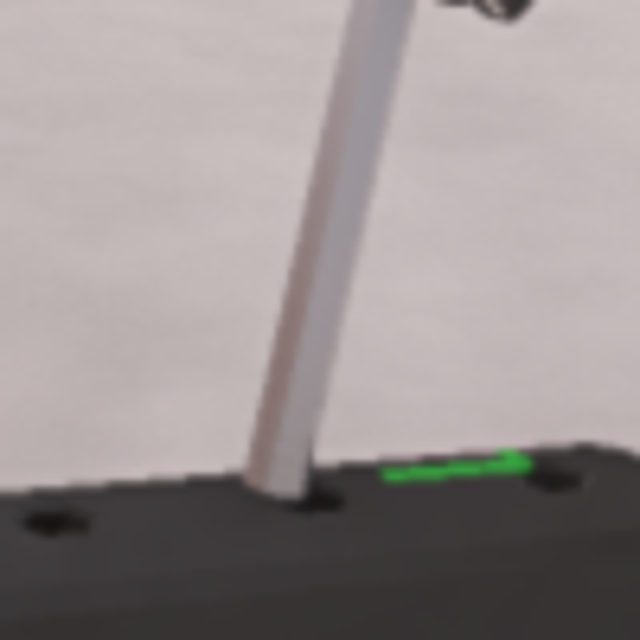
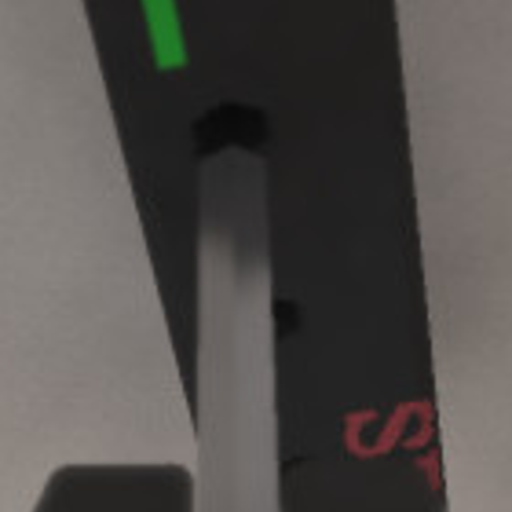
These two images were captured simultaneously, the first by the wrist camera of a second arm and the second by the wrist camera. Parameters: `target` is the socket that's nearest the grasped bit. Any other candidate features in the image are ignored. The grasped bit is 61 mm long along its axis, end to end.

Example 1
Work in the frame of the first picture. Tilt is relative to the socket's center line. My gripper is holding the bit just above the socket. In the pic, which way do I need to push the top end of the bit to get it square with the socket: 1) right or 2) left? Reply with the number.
2

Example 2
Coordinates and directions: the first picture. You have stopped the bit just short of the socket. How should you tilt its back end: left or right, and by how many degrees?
Left, 9°

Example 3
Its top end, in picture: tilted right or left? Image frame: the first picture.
right

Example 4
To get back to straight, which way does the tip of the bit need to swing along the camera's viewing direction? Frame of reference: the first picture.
Away from the camera

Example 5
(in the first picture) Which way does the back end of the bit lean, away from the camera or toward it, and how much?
Away from the camera, 10 degrees.

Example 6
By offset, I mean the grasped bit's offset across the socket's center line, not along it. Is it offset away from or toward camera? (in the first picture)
Toward

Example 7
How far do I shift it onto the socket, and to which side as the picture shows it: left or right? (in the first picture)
3 mm to the right
